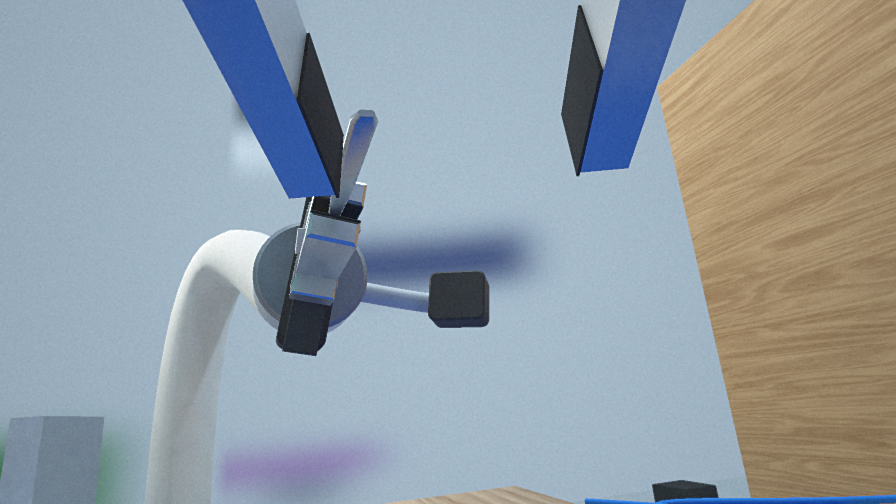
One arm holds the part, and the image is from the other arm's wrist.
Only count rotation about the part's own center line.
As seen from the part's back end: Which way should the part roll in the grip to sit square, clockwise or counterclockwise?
Counterclockwise
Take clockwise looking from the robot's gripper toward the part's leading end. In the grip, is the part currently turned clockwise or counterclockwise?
Clockwise
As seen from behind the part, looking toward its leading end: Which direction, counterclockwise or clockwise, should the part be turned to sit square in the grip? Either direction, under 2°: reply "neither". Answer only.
Counterclockwise
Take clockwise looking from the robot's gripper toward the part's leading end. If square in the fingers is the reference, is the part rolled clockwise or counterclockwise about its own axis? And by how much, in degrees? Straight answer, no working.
Clockwise, 15°
